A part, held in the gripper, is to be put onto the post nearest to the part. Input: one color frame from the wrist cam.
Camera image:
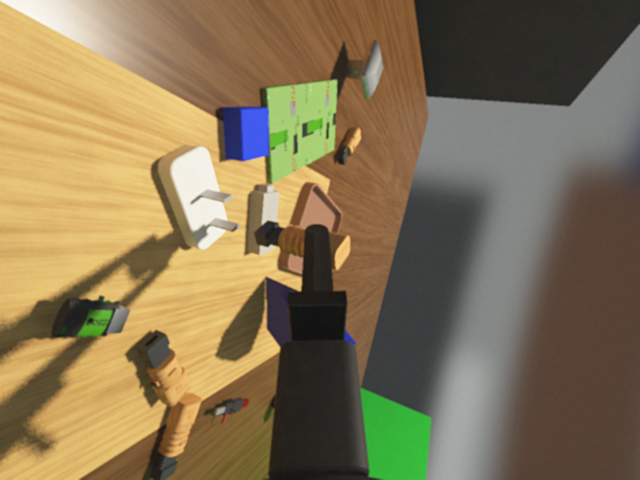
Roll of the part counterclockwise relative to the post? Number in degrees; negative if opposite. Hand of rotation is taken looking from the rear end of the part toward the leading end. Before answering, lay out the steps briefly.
Across its leading end, its midline runs from (260, 225) to (263, 238)
Matched to the post, that would run from (260, 225) to (263, 238)
So it's rolled about 0°
Answer: 0
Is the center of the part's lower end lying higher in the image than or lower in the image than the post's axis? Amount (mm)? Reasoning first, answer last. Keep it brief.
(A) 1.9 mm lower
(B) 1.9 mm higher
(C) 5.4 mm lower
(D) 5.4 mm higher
Leading end at (262, 232), post at (236, 227)
Gap along the axis ≈ 18.9 mm
Pushed straight on, it lands at (238, 225)
Its miss has a component of 2.8 px toward the top of the picture
Scale that way ≈ 1.51 px/mm
Offset = 2.8 / 1.51 = 1.9 mm
Answer: B
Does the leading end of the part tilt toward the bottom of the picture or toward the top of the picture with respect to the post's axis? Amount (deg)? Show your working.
Leading end at (262, 232)
50 mm back along its center line: (331, 249)
If it were straight, that would be at (333, 251)
The difference has a component of 1.0 px toward the top of the picture
At about 1.72 px/mm, that's 1.0 / 1.72 = 0.6 mm
Its rear end leans asin(0.6 / 50) = 1° that way, so its leading end points toward the bottom of the picture
Answer: 1° down
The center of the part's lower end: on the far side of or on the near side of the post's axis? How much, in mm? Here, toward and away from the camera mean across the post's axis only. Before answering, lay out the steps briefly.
Leading end at (262, 232), post at (236, 227)
Gap along the axis ≈ 18.9 mm
Pushed straight on, it lands at (238, 225)
Its miss has a component of 1.7 px to the far side
Scale that way ≈ 0.92 px/mm
Offset = 1.7 / 0.92 = 1.8 mm
Answer: 1.8 mm to the far side
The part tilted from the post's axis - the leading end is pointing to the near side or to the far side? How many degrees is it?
4° to the far side
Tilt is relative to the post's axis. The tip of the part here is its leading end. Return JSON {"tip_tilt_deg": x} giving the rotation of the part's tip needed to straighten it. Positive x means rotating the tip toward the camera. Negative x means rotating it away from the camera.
{"tip_tilt_deg": 4}
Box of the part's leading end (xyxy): [253, 219, 270, 245]
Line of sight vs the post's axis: 54°
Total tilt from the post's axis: 4°
